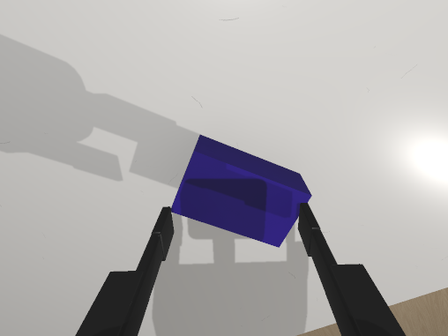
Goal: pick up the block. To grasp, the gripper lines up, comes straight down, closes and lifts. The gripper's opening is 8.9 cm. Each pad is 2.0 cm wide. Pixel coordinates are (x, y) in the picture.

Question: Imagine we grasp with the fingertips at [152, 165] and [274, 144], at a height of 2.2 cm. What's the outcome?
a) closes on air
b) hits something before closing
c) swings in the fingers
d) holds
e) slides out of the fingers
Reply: e
